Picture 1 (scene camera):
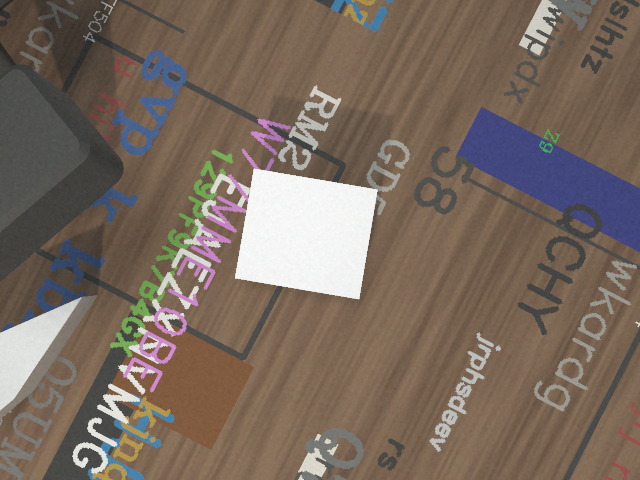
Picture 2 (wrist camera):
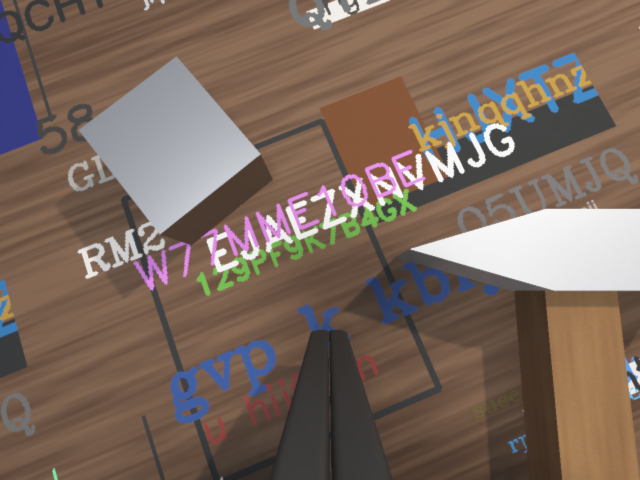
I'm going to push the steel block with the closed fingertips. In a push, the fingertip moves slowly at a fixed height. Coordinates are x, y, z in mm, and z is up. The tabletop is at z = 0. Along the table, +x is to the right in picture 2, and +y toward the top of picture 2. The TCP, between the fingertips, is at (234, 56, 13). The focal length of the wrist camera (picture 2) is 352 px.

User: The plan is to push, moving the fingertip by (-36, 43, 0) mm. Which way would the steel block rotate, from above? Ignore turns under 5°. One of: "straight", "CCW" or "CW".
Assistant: straight
